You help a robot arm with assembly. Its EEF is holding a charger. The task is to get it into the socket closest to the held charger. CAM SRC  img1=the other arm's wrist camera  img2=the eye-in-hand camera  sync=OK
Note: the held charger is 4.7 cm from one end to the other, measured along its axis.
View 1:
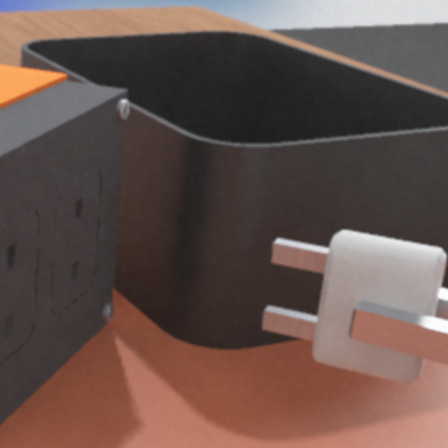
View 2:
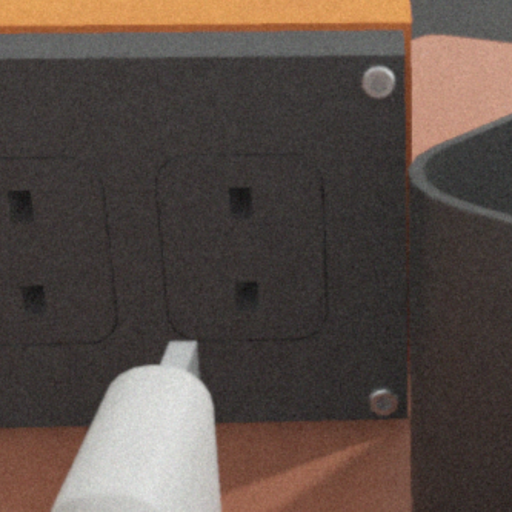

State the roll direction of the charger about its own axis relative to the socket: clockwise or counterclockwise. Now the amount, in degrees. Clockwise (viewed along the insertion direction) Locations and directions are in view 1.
0°
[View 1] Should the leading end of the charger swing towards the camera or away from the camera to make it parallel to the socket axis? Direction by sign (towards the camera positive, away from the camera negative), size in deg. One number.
0
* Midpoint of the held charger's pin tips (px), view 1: (268, 284)
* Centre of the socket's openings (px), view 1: (76, 241)
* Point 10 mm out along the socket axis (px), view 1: (105, 247)
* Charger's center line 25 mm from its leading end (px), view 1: (353, 302)
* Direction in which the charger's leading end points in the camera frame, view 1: [-0.88, -0.21, 0.42]
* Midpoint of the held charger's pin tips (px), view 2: (190, 419)
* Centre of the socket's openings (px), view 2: (243, 250)
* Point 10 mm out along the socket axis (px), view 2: (237, 270)
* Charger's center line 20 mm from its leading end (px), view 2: (164, 501)
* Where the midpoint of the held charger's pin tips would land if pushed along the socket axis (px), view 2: (243, 251)
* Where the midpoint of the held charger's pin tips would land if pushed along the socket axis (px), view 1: (76, 242)
